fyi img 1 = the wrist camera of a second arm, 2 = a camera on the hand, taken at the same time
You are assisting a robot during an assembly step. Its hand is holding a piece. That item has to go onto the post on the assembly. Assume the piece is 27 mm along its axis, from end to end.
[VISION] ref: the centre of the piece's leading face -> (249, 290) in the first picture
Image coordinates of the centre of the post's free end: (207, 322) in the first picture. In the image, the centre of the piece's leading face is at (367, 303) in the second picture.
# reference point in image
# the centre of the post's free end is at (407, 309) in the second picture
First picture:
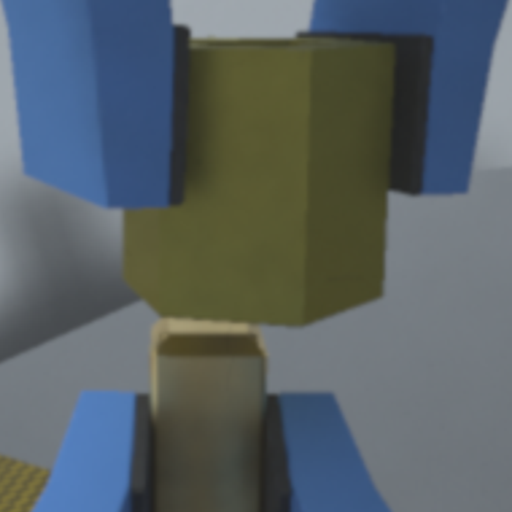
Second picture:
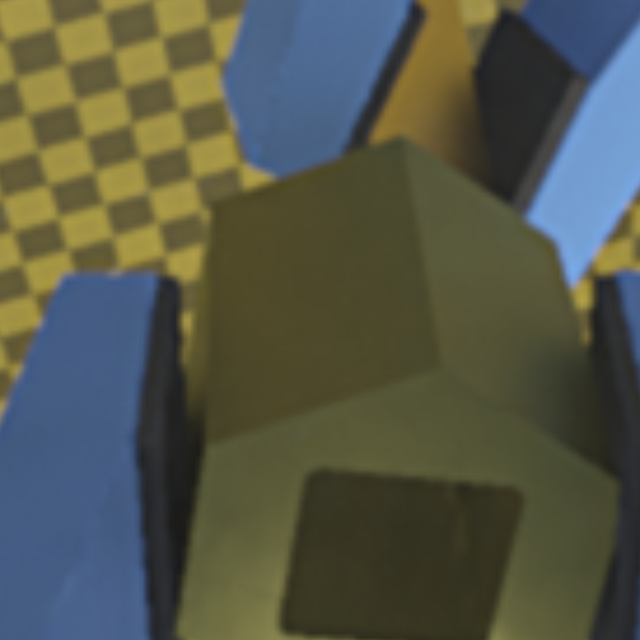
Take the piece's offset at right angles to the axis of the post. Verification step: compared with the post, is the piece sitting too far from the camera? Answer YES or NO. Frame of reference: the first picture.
NO

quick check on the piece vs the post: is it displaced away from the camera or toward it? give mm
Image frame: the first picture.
toward the camera, 2 mm

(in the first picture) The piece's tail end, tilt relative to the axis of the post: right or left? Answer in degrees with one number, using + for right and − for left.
0

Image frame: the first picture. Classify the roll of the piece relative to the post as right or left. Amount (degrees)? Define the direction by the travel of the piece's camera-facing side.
17° right

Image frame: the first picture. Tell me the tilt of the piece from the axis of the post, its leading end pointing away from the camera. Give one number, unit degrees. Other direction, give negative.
2

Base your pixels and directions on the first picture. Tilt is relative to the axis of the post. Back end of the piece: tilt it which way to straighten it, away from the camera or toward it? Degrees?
Away from the camera, 2°
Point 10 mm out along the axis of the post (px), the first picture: (208, 234)
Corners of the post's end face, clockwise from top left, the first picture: (161, 310), (251, 310), (257, 335), (159, 335)
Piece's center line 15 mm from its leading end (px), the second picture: (383, 436)
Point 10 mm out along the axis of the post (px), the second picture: (417, 395)
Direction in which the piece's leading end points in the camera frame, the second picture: [-0.02, -0.43, 0.90]
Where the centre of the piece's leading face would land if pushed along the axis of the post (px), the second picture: (364, 268)
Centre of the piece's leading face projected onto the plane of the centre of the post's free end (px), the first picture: (249, 327)

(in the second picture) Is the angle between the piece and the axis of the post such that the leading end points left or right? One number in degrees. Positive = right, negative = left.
-1

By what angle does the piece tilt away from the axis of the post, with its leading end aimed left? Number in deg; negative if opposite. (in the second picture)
1
